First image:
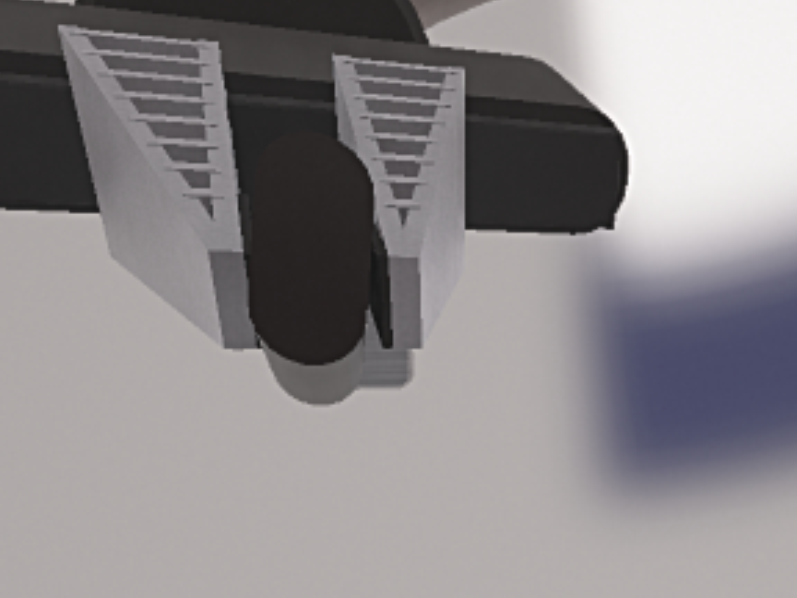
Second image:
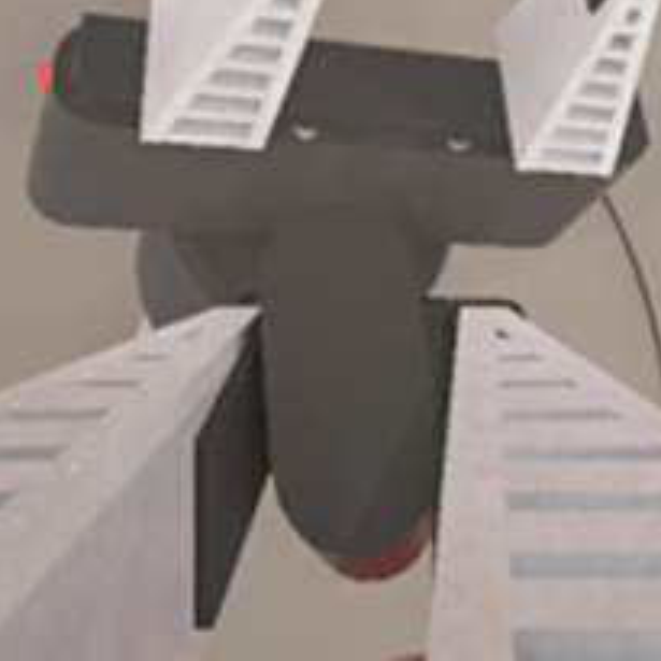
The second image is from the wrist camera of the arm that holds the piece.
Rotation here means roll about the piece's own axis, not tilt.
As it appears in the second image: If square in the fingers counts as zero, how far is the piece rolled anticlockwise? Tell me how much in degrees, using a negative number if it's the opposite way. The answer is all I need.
11
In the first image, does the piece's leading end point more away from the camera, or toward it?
toward
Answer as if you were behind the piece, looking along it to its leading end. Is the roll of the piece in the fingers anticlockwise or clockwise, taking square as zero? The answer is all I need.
anticlockwise
